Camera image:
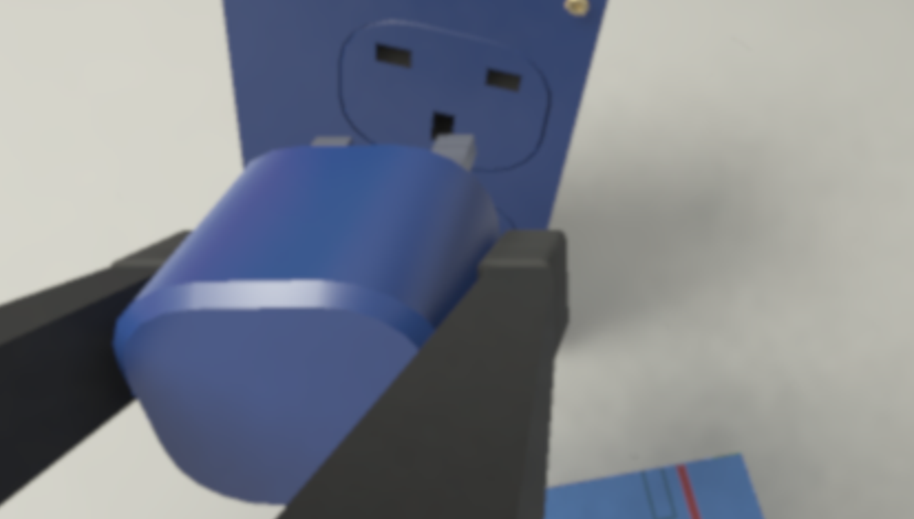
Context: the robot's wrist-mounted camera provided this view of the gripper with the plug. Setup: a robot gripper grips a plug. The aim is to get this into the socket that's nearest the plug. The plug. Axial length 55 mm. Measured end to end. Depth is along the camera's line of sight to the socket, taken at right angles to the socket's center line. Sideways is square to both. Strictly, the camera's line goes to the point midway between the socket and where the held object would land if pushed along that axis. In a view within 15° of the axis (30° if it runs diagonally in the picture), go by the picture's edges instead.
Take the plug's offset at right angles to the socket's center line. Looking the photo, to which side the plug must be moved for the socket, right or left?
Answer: Right

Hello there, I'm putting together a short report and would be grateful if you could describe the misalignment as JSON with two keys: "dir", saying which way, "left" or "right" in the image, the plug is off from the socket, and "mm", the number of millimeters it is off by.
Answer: {"dir": "left", "mm": 1.5}

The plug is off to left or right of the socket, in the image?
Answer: Left

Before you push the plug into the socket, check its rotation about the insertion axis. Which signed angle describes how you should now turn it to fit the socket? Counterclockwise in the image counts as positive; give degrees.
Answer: -17°

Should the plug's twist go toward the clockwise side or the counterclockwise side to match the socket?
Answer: clockwise

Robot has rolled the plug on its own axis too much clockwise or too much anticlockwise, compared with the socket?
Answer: anticlockwise

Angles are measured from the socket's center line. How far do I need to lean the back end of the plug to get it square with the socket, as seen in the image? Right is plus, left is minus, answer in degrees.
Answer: 4°

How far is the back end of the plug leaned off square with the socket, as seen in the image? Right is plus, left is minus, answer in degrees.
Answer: -4°

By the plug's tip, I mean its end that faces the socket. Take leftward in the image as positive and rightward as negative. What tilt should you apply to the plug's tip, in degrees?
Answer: 4°

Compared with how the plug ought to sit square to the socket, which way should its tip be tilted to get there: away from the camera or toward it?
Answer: Toward it
